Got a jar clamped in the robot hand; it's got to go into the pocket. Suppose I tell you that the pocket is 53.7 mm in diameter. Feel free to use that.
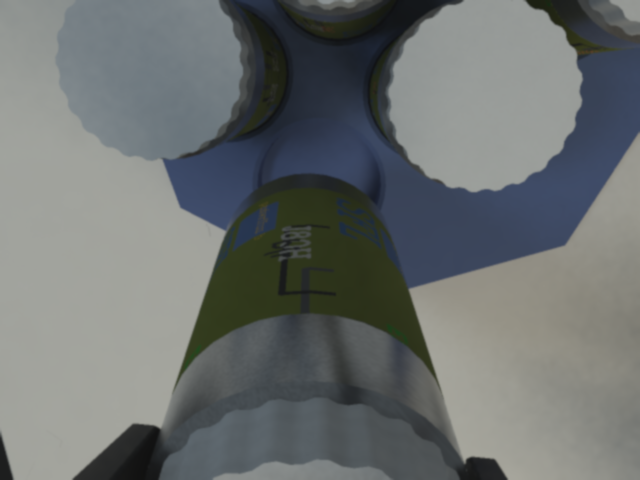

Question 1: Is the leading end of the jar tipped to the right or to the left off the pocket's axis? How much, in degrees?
Left, 3.5°

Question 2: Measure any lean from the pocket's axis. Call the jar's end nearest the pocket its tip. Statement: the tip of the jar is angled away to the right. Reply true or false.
false

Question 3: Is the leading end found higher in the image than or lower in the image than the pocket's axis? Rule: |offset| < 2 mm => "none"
Lower

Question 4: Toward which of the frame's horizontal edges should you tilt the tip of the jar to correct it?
Toward the bottom edge

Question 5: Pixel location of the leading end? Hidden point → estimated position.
[308, 251]

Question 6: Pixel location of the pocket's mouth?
[318, 185]

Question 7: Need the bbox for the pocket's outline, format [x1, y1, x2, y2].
[257, 122, 381, 245]

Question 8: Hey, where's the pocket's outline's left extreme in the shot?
[257, 185]

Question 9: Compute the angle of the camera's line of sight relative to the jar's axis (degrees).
24.0°

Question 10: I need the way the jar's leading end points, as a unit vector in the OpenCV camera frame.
[-0.02, -0.39, 0.92]

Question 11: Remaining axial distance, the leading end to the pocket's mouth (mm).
Can't tell exactly from nearly end-on: about 65 to 92 mm. A look from the side would help.

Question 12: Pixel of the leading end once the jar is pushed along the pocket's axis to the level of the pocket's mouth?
[319, 203]

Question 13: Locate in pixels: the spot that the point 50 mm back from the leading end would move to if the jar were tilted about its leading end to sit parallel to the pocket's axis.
[294, 308]
